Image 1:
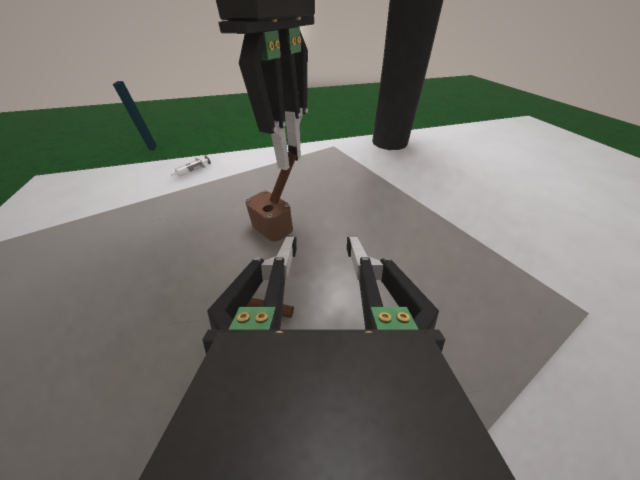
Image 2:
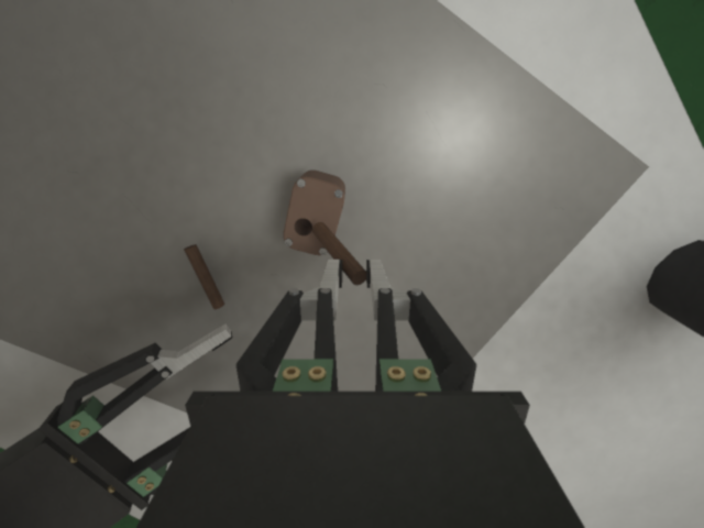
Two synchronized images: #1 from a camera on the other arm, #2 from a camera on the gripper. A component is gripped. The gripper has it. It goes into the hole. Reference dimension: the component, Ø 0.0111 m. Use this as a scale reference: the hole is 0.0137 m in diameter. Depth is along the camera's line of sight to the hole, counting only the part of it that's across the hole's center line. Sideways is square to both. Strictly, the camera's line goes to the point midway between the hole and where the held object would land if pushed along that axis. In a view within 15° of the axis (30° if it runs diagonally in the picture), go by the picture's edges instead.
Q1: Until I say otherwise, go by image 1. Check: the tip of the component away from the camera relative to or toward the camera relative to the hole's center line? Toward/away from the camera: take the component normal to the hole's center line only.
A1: Away

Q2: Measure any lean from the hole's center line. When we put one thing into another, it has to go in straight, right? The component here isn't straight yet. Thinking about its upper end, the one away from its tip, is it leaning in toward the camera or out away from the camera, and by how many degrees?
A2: Out away from the camera, 12 degrees.

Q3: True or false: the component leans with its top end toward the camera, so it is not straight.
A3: False

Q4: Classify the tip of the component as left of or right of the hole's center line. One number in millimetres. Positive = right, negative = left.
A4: +8.3

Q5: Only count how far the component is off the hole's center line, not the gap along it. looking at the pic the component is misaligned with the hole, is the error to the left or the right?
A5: to the right
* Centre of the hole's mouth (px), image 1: x=268, y=208
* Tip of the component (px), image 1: x=273, y=201
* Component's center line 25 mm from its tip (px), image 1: x=280, y=182
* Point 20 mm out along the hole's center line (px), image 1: x=265, y=194
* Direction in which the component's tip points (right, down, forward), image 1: [-0.43, 0.81, 0.40]
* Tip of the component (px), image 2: x=319, y=228
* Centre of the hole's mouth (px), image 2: x=303, y=227
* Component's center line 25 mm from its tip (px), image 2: x=334, y=246
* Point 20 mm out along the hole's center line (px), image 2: x=299, y=235
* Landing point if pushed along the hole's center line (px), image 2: x=319, y=227
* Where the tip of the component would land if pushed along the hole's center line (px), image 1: x=274, y=203

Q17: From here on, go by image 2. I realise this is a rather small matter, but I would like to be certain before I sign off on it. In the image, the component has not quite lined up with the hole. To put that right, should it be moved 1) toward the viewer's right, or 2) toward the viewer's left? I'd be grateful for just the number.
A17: 2

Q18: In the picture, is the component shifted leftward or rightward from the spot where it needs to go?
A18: It's shifted rightward.
